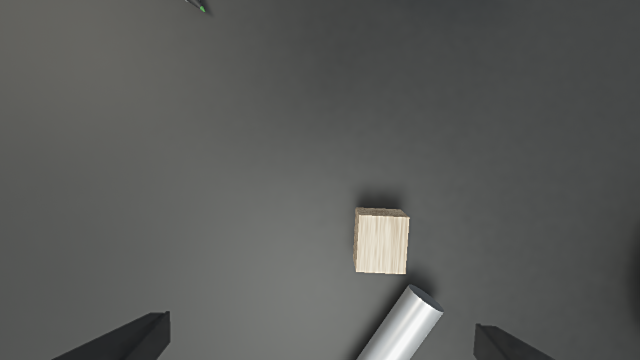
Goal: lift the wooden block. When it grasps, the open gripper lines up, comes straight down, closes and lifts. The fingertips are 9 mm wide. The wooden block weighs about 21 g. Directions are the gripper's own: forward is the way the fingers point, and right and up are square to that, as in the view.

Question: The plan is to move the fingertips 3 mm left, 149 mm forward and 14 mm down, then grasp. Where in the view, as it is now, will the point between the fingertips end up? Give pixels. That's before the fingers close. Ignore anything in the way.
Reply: (320, 236)

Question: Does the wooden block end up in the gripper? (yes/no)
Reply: no

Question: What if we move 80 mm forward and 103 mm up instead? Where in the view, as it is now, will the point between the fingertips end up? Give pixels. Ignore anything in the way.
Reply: (330, 38)

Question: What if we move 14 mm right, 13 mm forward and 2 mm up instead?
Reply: (366, 307)
